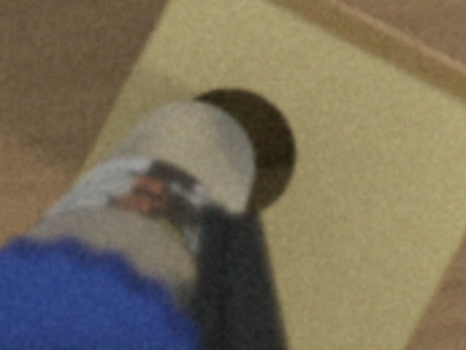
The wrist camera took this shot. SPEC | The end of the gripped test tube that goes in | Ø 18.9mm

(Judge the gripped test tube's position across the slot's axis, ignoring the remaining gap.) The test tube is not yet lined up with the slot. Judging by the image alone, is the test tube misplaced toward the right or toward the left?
Toward the left

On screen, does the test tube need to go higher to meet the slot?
Yes
